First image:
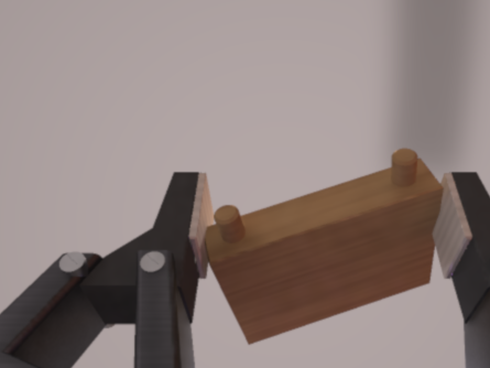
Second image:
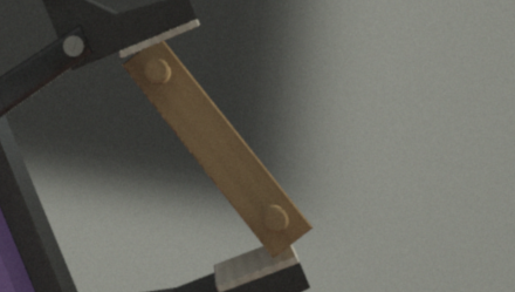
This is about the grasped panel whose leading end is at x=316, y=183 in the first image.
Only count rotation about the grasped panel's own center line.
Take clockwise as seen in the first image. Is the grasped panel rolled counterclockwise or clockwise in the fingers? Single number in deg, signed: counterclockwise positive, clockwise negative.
16
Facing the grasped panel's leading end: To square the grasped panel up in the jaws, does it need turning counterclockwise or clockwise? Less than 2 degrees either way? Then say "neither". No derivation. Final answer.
clockwise
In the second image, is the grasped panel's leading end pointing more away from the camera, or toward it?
toward
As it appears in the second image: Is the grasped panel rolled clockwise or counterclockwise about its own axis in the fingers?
counterclockwise
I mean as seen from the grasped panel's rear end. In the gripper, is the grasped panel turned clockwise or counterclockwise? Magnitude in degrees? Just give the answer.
clockwise, 16 degrees
